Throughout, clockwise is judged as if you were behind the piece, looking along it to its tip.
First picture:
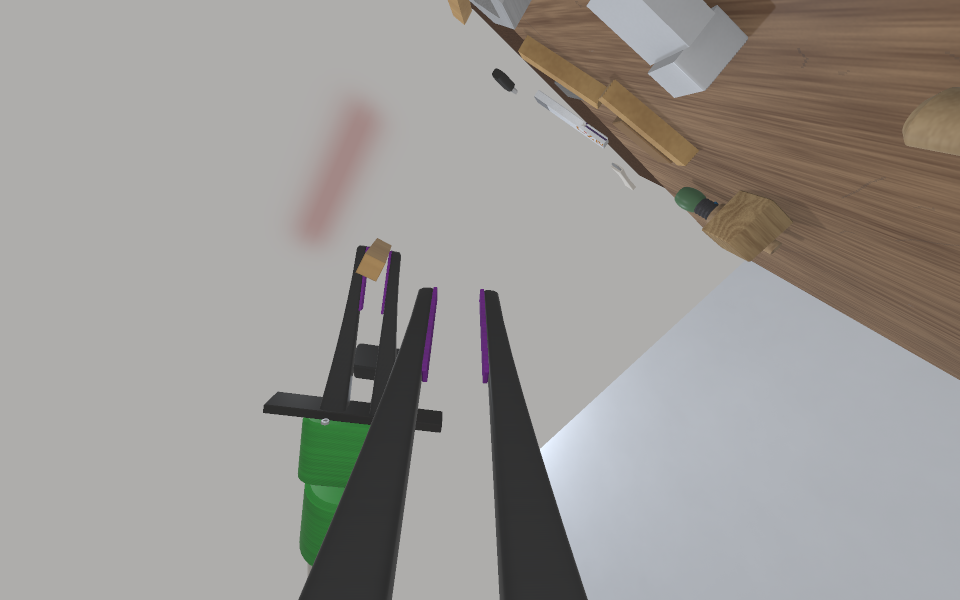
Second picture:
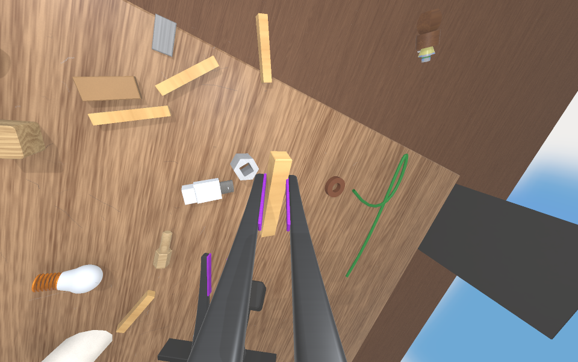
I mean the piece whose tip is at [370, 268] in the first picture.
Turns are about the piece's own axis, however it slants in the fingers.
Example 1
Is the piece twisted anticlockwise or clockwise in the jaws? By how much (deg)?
19° anticlockwise
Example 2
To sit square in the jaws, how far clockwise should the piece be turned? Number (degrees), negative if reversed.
19
